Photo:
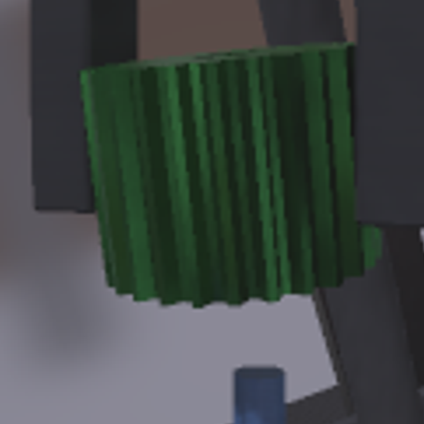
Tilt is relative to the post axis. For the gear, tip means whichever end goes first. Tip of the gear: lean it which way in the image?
Left
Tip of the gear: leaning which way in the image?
Right
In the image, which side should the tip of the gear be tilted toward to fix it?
Left
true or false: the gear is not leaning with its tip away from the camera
false
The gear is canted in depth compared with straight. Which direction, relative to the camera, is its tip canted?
Away from the camera
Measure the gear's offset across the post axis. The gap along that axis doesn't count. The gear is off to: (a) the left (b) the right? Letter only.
a
